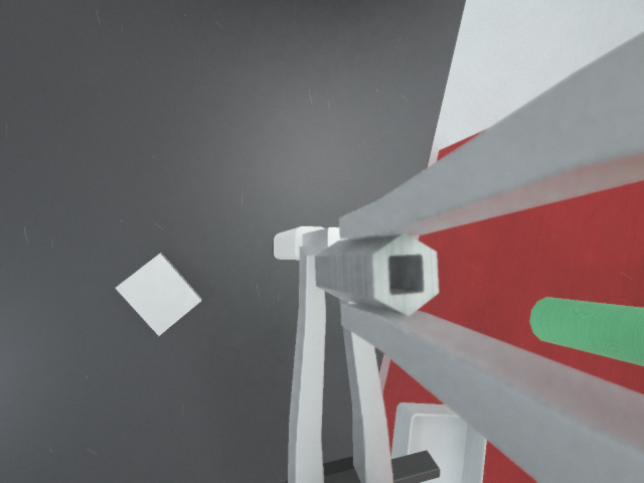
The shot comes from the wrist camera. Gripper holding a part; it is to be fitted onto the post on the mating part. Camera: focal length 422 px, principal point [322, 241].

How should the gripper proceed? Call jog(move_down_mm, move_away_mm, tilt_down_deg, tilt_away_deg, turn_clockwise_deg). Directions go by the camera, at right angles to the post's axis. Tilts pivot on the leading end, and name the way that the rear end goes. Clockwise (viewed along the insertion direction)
jog(-11.1, 4.2, 0, -2, 4)
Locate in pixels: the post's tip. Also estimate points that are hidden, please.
[339, 240]
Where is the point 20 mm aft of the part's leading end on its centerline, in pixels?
[362, 271]
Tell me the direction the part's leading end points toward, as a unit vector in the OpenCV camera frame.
[-0.32, 0.04, 0.95]
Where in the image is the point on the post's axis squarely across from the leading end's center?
[349, 238]
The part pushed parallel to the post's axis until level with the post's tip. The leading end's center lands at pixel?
[329, 268]
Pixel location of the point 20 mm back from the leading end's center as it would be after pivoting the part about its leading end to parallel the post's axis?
[359, 271]
